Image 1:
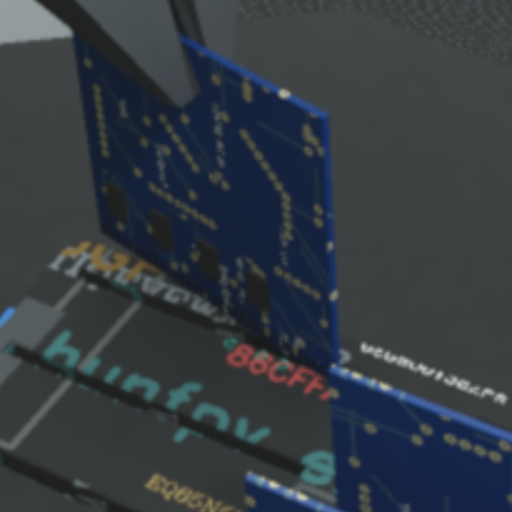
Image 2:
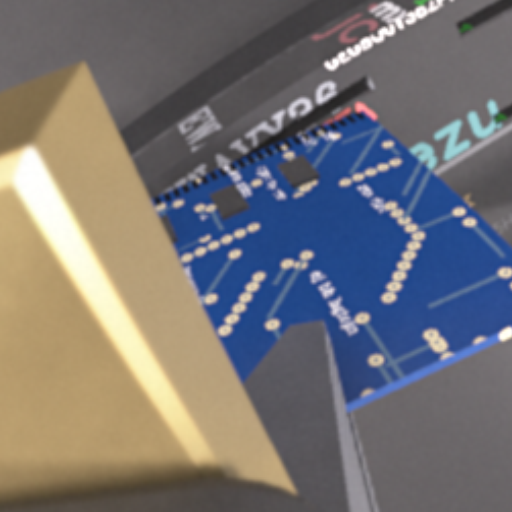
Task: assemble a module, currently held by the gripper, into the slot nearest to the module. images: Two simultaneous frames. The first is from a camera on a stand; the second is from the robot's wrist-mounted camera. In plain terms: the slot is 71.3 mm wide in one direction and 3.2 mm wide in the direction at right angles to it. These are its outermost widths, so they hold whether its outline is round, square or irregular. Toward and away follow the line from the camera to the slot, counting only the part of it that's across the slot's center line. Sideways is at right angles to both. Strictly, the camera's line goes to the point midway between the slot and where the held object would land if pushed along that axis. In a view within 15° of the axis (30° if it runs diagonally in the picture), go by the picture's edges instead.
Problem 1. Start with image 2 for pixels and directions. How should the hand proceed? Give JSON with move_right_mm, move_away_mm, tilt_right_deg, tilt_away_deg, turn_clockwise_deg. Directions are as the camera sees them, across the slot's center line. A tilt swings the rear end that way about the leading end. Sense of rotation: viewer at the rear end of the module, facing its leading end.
{"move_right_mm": 2.9, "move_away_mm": 3.3, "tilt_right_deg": 0, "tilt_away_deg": 0, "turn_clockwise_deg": -13}
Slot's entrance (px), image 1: (216, 324)
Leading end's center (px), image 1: (214, 303)
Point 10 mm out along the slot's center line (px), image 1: (212, 290)
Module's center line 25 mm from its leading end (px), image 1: (206, 216)
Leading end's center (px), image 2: (207, 176)
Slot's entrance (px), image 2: (224, 178)
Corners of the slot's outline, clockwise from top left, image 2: (83, 274), (366, 77), (372, 89), (93, 282)
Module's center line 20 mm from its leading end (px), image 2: (233, 223)
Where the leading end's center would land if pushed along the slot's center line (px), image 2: (205, 173)
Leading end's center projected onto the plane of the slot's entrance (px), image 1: (215, 309)
